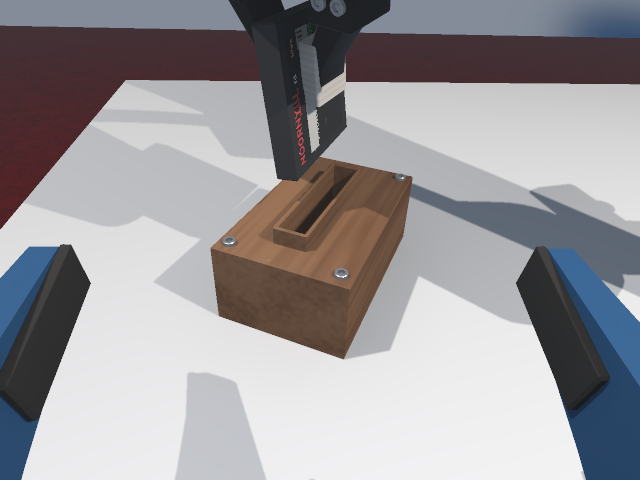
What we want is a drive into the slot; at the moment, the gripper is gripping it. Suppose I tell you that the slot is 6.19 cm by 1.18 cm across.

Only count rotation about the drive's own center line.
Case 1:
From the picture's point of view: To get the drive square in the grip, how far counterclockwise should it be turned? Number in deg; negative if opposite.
-17.3

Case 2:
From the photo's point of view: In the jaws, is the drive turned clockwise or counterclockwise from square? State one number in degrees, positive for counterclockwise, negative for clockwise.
17.3

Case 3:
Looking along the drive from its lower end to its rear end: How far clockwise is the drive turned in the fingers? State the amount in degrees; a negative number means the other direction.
17.3
